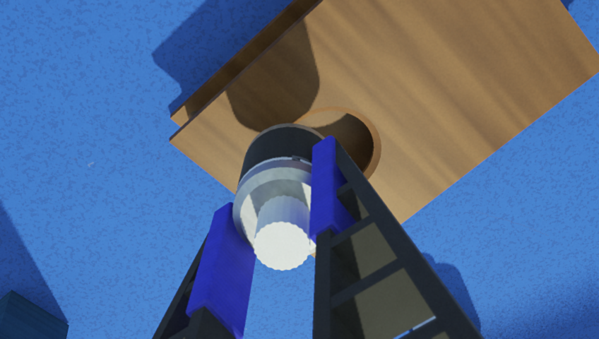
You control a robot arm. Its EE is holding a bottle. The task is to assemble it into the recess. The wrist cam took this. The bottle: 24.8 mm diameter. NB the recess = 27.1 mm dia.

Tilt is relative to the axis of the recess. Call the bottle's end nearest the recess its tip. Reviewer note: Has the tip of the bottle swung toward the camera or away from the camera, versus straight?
The tip has swung 8.6° away from the camera.

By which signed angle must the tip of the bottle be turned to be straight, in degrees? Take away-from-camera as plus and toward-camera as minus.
-8.6°

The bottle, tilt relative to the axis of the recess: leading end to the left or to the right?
Right

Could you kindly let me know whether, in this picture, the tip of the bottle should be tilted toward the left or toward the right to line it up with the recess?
The tip should be tilted toward the left.

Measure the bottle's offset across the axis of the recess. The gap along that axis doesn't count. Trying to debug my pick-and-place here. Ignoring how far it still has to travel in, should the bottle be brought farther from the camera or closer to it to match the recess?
Farther

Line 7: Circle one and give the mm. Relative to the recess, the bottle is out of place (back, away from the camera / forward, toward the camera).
Forward, toward the camera, 7.3 mm
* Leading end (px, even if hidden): [290, 162]
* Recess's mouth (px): [328, 154]
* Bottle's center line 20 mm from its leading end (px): [286, 197]
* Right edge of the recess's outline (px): [374, 142]
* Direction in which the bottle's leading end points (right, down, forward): [0.03, -0.43, 0.90]

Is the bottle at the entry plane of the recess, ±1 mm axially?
No
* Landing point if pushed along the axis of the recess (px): [286, 143]
